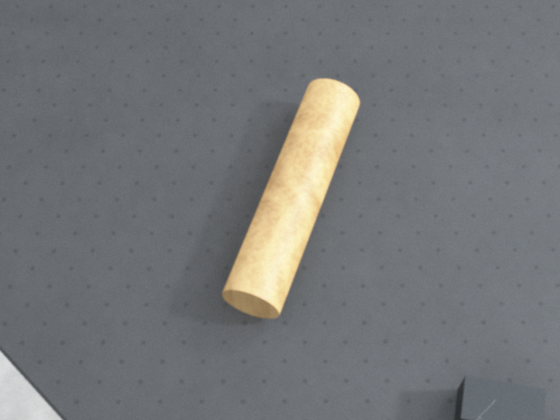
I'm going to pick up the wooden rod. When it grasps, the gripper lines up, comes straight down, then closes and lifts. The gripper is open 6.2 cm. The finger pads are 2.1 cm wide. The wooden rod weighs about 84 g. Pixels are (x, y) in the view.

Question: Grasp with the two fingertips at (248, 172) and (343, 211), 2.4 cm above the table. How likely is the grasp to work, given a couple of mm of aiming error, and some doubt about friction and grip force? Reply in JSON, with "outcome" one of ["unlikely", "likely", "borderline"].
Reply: {"outcome": "borderline"}
